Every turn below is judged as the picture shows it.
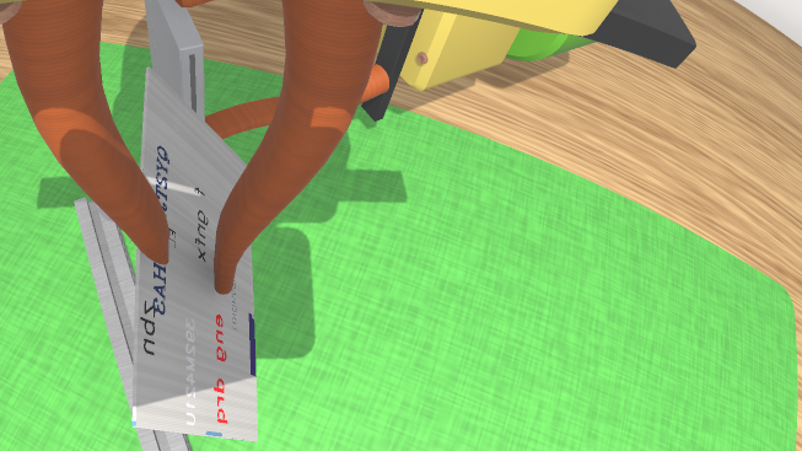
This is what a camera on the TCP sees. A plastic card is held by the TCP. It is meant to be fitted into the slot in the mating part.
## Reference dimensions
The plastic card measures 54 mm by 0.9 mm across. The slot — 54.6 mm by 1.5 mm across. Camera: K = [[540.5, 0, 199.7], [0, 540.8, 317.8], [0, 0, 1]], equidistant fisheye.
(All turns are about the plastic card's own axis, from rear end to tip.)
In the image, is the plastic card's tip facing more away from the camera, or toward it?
away

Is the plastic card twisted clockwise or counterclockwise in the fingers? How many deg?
counterclockwise, 31°

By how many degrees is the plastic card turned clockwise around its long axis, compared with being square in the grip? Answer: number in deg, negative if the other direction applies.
-31
